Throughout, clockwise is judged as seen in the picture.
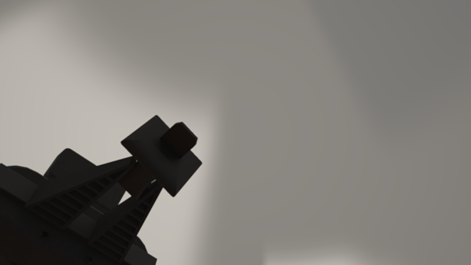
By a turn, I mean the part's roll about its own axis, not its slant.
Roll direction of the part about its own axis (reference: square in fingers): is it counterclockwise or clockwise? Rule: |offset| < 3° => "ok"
Clockwise
